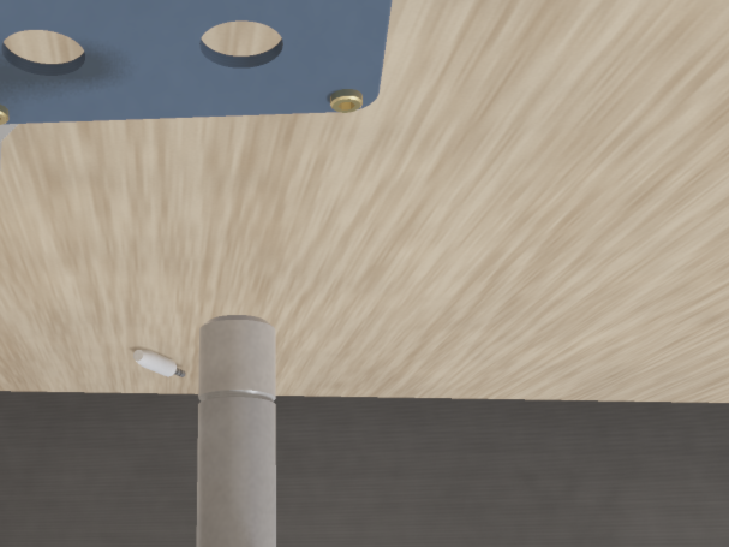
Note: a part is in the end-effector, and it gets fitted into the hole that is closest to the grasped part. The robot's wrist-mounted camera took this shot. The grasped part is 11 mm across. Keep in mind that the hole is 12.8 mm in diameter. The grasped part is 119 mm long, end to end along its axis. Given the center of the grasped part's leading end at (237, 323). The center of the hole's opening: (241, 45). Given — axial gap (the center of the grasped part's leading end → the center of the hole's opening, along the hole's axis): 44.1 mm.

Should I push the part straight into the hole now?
Yes. It's lined up and straight, so push it straight in.
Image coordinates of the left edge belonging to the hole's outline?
(199, 45)
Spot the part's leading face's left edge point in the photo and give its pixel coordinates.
(206, 323)
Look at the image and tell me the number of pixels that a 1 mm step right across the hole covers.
6.5
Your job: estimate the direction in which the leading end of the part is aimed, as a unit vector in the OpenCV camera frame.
[0.01, -0.98, 0.21]
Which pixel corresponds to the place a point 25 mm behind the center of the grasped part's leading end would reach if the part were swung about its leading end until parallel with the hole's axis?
(237, 497)
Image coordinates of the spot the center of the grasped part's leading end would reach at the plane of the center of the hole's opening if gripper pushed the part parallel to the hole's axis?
(237, 47)
